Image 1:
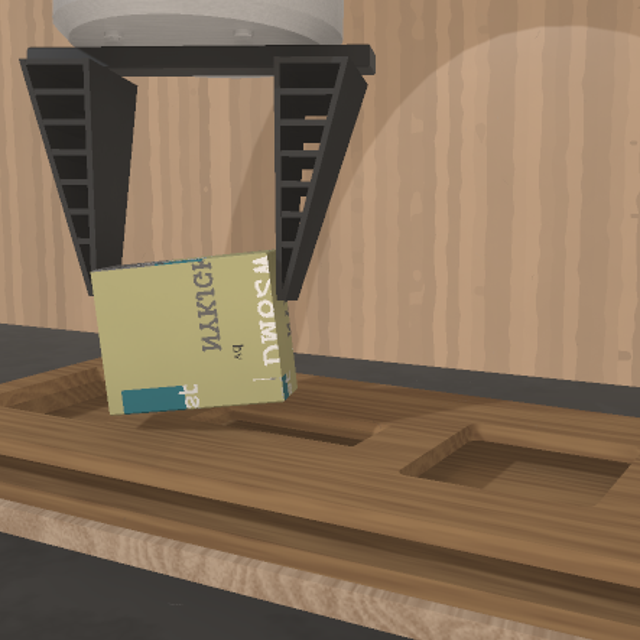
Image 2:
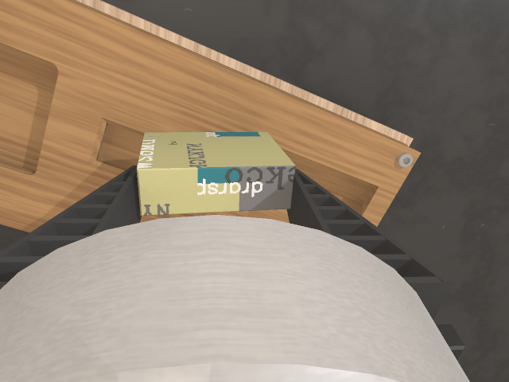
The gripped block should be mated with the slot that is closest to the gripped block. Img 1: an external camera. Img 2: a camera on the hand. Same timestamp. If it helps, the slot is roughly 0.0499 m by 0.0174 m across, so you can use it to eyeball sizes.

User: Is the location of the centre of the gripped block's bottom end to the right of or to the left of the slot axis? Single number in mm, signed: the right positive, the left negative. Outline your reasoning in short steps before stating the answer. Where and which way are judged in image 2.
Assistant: Leading end at (207, 150), slot at (159, 164)
Gap along the axis ≈ 7.1 mm
Pushed straight in, it lands at (208, 145)
Its miss has a component of 41.6 px to the right
Scale that way ≈ 2.42 px/mm
Offset = 41.6 / 2.42 = 17.2 mm
=> 17.2
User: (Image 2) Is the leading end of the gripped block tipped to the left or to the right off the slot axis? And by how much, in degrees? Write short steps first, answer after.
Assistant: Leading end at (207, 150)
30 mm back along its center line: (216, 179)
If it were straight, that would be at (205, 176)
The difference has a component of 11.1 px to the right
At about 3.05 px/mm, that's 11.1 / 3.05 = 3.6 mm
Its rear end leans asin(3.6 / 30) = 7° that way, so its leading end points to the left
=> 7° left
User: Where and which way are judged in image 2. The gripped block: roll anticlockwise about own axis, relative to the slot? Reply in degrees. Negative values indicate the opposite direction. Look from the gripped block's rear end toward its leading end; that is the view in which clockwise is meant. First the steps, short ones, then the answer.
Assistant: Across its leading end, its midline runs from (147, 151) to (264, 149)
Matched to the slot, that would run from (149, 130) to (260, 168)
So it's rolled about 20° anticlockwise
=> 20
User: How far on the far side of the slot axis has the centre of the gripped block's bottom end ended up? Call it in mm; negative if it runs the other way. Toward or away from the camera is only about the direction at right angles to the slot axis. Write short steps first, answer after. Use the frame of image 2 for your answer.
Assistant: Image 2: leading end at (207, 150), slot at (159, 164)
Image 1: leading end at (205, 402), slot at (287, 422)
Let g be the gap along the axis, d the offset away from image 2's camera, and s the offset to the right in image 2
s ≈ 17.2 mm
In image 2 it looks -13.1 mm out along the axis: 0.35 g + 0.93 d - 0.14 s = -13.1
In image 1 it looks 5.8 mm out along the axis: 0.96 g + 0.24 d + 0.14 s = 5.8
Solving: g = 7.1 mm, d = -14.2 mm
=> -14.2
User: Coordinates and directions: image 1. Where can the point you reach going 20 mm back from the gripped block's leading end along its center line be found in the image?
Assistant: (196, 329)
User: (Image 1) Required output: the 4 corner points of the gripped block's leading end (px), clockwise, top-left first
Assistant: (112, 415), (133, 403), (295, 390), (283, 402)
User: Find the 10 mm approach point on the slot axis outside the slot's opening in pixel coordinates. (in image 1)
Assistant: (286, 387)
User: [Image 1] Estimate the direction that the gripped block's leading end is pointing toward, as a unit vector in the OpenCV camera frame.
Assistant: [0.11, 0.99, 0.09]
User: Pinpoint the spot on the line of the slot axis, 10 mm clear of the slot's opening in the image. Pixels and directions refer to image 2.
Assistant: (155, 172)
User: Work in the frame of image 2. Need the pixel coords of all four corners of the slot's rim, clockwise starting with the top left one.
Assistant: (105, 123), (222, 166), (208, 201), (94, 162)
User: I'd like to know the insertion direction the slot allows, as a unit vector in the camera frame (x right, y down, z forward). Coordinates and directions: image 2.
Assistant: [-0.09, -0.38, 0.92]
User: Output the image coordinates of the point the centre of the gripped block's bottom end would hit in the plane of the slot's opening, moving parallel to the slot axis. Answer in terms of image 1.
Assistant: (206, 428)
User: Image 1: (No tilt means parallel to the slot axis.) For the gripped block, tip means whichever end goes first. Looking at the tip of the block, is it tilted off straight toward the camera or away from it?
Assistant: Toward
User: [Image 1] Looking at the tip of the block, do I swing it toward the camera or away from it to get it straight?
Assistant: Away
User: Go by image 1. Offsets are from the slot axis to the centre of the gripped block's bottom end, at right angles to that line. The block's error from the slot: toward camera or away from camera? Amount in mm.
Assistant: Toward camera, 2.8 mm.
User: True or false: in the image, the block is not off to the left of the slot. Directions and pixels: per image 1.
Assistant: False
